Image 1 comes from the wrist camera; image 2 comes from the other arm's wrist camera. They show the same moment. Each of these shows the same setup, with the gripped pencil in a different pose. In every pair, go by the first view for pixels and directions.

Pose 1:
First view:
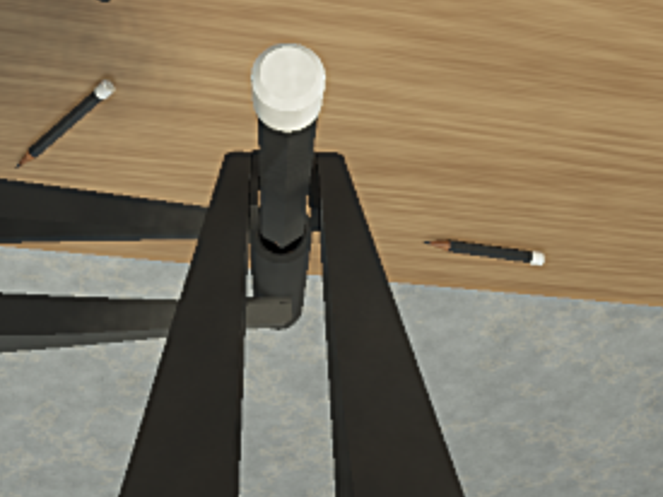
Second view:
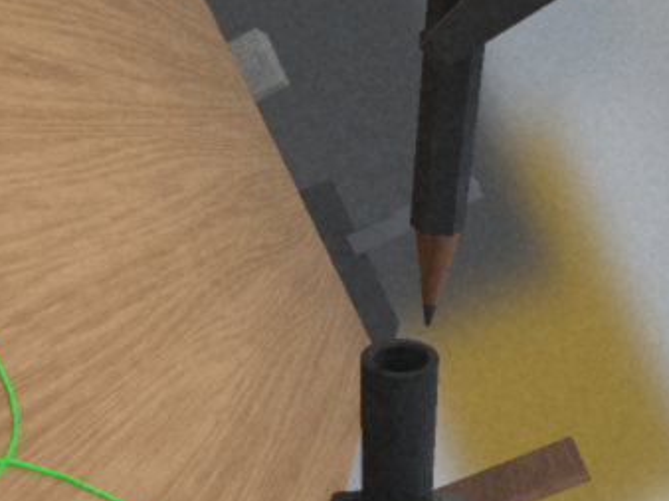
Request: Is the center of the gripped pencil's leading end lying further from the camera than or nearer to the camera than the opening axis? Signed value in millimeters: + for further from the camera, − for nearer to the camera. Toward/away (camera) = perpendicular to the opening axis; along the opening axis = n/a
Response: -4

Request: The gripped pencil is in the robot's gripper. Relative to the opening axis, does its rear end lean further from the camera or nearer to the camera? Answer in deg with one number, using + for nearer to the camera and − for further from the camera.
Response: 3

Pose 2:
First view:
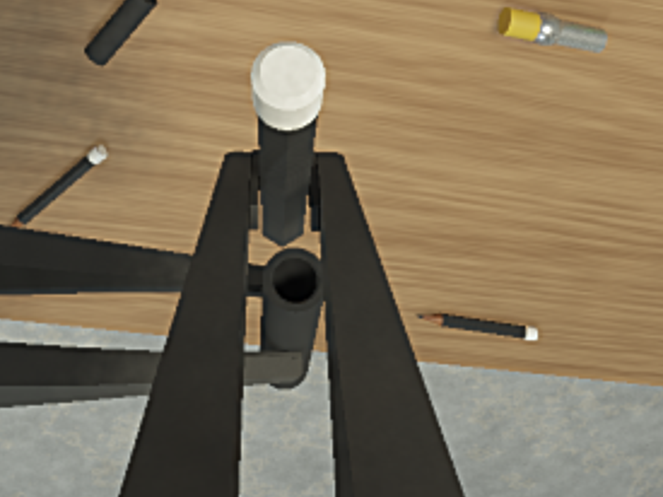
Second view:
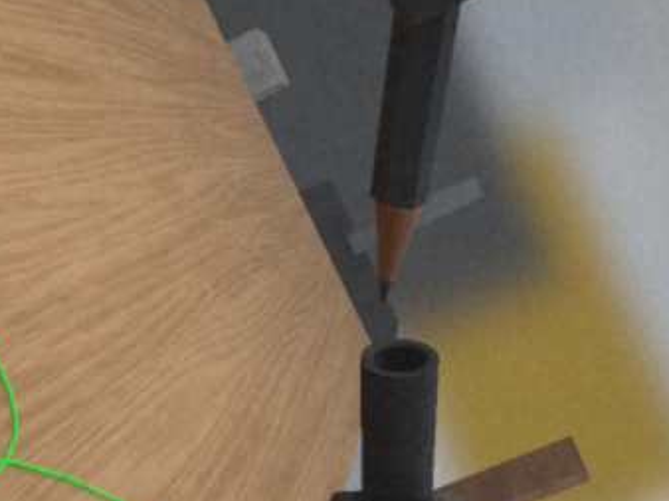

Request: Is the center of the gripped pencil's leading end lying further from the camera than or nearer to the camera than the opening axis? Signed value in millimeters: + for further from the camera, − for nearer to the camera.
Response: 2

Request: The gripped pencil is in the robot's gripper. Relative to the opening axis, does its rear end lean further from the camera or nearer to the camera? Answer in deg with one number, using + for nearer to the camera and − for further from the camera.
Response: 8

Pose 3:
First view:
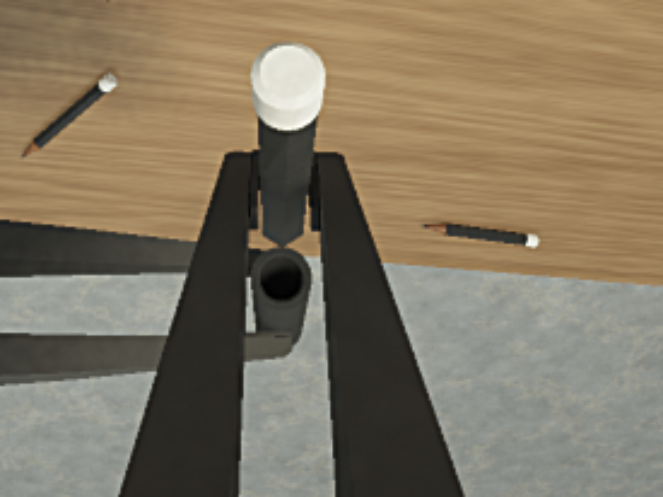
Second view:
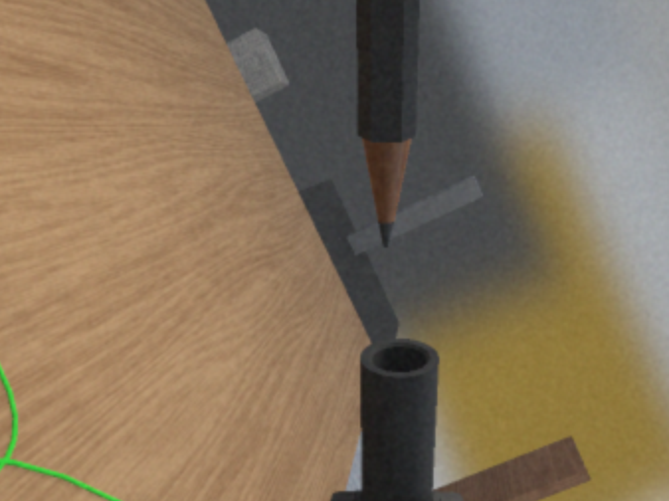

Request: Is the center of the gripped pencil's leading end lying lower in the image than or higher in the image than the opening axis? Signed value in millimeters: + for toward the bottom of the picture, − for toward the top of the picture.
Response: -2

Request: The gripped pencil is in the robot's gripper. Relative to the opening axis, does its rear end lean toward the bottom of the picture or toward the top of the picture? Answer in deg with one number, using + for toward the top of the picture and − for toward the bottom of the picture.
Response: 0

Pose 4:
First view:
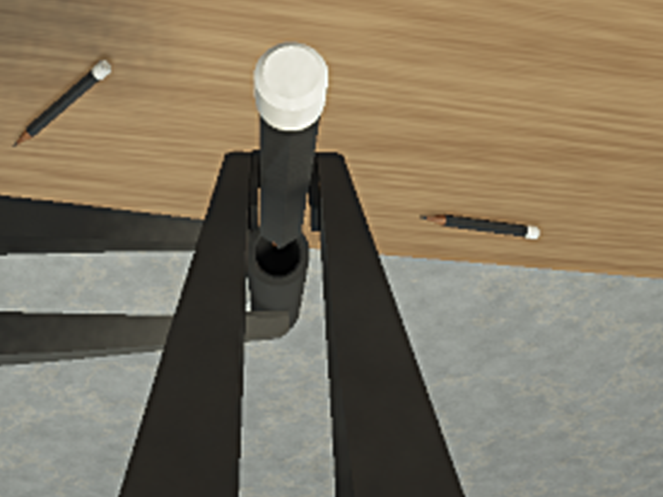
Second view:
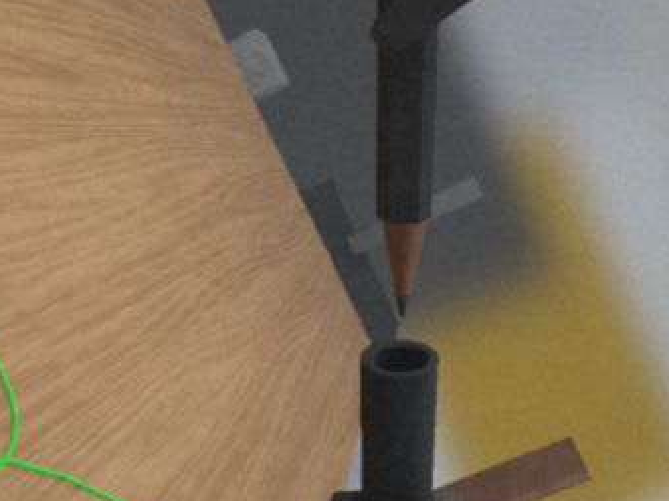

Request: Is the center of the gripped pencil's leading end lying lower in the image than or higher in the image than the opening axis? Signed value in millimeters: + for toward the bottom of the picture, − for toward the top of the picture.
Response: 0

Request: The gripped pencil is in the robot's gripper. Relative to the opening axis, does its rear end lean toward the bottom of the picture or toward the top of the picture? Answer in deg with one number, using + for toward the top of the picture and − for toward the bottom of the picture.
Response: 0
